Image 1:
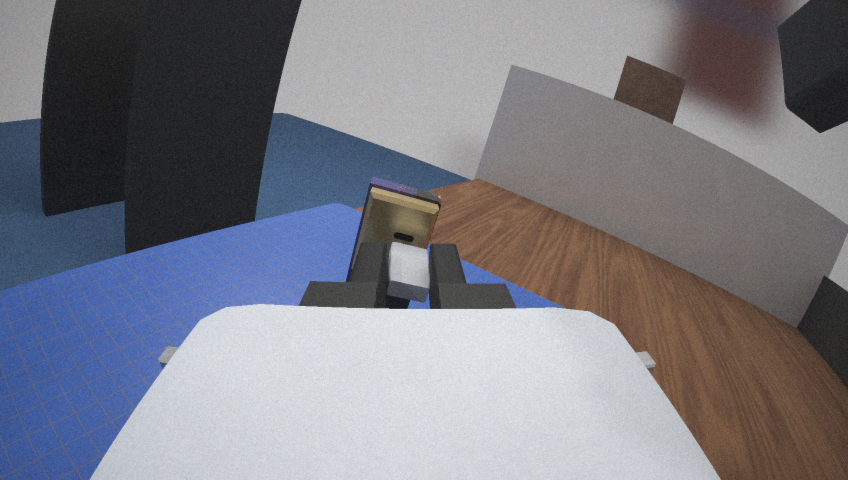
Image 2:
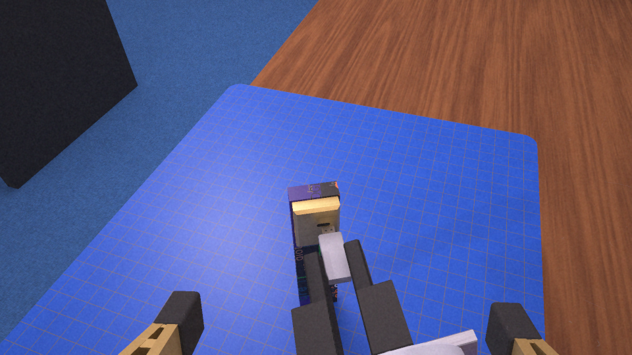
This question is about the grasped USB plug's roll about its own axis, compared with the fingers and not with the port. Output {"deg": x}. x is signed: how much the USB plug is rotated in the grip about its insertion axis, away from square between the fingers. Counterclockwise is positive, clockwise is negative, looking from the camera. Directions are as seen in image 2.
{"deg": -14}

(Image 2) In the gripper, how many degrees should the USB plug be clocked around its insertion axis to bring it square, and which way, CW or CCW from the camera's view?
14° CCW

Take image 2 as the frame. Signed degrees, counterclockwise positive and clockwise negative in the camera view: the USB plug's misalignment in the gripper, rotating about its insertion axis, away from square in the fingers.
-14°

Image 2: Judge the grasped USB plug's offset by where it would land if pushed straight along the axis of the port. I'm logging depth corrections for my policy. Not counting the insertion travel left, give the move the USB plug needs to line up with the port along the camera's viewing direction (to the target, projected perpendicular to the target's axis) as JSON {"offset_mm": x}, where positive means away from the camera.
{"offset_mm": -3}

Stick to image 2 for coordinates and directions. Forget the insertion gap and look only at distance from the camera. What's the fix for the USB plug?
Move it toward the camera.

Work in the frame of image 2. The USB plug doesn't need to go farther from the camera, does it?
No, it doesn't.

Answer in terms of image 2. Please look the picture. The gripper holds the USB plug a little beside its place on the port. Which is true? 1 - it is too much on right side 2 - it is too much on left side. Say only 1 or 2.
1
